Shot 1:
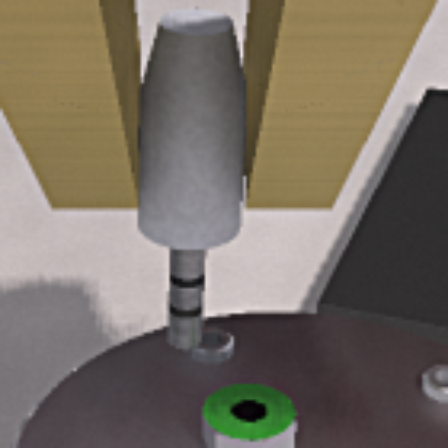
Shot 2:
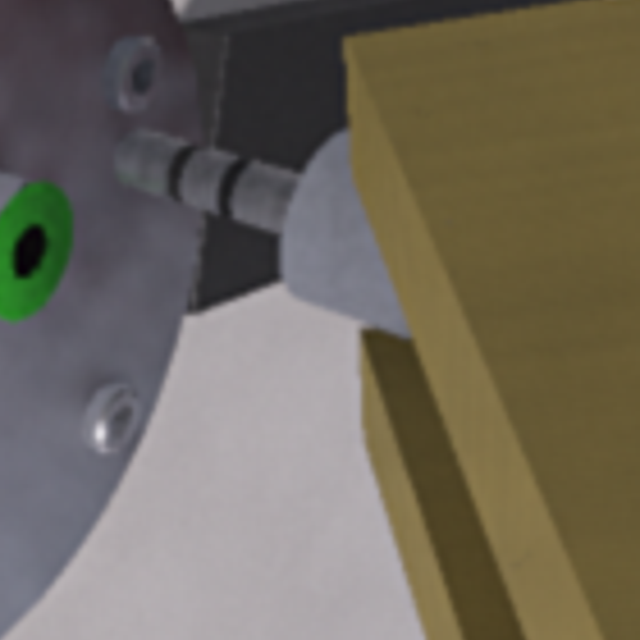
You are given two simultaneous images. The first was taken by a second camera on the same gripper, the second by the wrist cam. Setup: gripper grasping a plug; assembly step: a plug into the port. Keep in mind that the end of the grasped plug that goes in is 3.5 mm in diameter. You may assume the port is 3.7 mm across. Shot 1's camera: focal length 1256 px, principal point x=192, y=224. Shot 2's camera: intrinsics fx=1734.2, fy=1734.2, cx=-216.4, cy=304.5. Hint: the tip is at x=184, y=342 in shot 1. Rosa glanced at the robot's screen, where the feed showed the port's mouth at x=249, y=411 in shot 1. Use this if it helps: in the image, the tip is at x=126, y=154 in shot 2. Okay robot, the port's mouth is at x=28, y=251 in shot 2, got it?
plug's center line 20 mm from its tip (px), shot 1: x=191, y=167
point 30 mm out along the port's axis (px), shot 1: x=258, y=141
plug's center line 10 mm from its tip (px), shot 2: x=268, y=197
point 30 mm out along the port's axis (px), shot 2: x=477, y=393
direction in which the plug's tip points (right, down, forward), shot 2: [-0.68, -0.31, 0.66]
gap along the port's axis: 5.7 mm
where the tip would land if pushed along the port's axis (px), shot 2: x=52, y=135
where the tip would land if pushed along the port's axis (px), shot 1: x=184, y=388
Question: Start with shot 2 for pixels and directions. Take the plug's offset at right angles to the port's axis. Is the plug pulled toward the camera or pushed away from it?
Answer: pulled
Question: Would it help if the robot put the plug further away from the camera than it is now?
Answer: Yes
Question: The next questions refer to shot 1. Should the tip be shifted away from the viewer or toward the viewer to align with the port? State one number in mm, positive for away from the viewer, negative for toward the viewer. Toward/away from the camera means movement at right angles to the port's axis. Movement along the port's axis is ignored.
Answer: -3.6
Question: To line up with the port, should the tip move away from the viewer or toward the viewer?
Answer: toward
